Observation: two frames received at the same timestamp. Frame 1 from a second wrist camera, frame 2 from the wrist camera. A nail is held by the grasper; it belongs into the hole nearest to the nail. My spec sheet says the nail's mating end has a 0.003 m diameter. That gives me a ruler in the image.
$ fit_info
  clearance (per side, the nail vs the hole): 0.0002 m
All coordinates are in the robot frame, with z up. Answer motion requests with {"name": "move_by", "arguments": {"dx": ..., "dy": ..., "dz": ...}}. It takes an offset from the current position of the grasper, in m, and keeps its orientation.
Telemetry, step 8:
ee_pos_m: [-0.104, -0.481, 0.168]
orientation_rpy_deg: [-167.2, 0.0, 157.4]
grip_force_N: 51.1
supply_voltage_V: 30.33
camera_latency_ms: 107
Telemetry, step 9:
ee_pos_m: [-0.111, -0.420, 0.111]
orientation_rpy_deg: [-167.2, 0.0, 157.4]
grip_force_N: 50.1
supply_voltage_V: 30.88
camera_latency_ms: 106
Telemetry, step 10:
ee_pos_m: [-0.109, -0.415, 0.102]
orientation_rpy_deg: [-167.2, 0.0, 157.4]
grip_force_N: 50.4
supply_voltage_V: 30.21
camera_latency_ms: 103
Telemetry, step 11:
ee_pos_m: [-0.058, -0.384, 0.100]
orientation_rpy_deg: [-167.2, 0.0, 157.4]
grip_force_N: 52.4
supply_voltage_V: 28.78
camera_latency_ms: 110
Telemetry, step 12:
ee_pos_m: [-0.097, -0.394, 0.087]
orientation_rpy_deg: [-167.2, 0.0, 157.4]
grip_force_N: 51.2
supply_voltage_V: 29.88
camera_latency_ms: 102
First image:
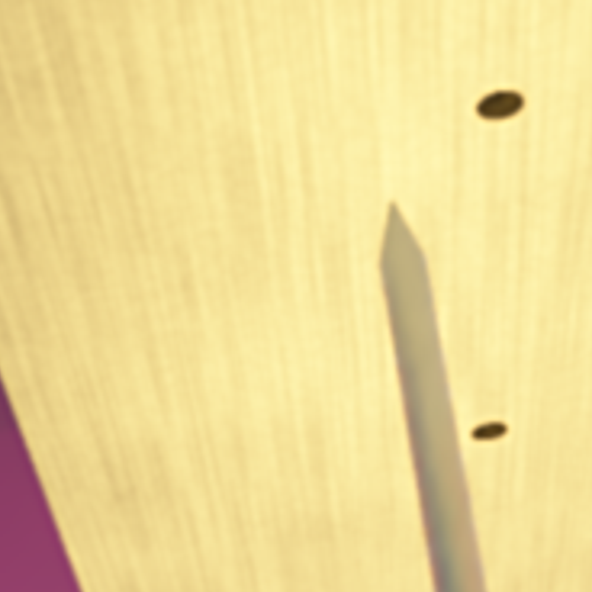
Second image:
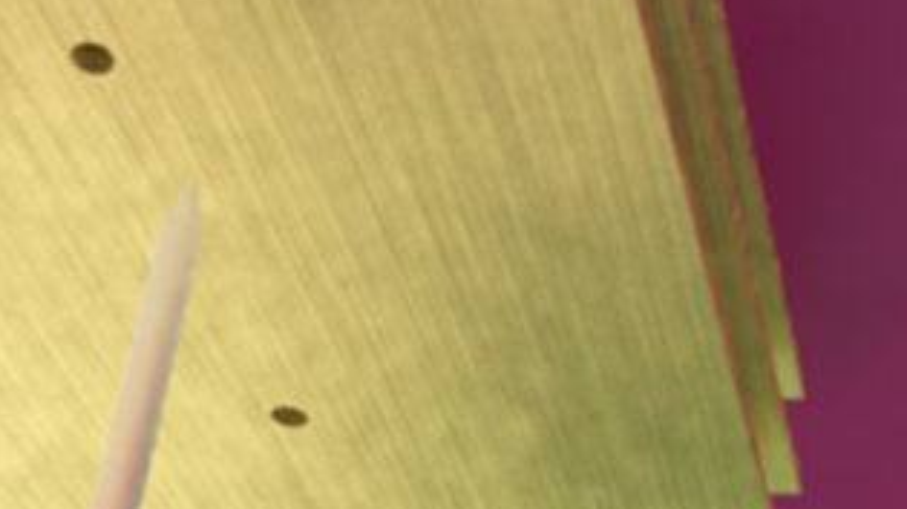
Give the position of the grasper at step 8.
[-0.104, -0.481, 0.168]

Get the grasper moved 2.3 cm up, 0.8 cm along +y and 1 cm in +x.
{"name": "move_by", "arguments": {"dx": 0.010, "dy": 0.008, "dz": 0.023}}

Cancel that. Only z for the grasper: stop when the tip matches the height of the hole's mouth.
{"name": "move_by", "arguments": {"dx": 0.000, "dy": 0.000, "dz": -0.009}}
